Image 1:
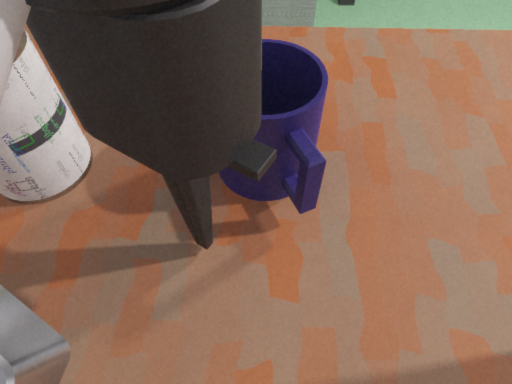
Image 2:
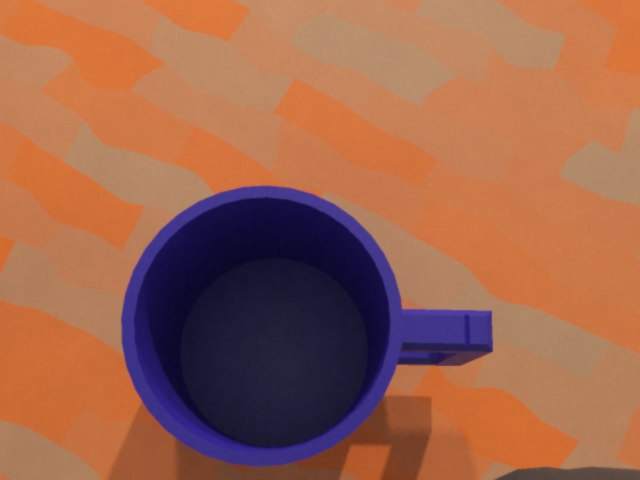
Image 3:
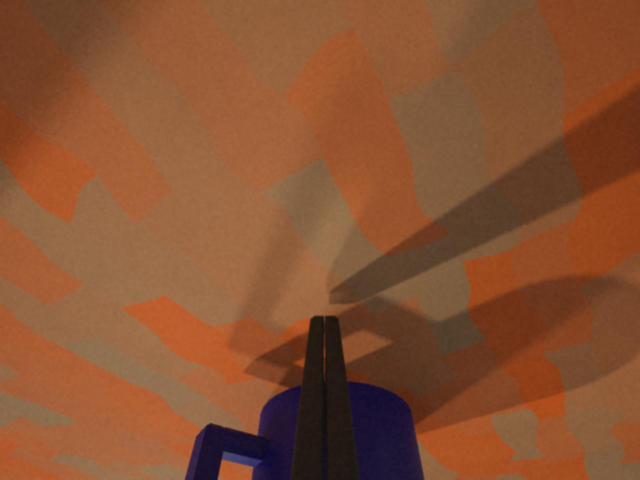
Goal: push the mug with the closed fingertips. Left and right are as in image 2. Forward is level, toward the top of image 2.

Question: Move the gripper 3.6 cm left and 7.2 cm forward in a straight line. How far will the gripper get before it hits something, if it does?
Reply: About 4.1 cm
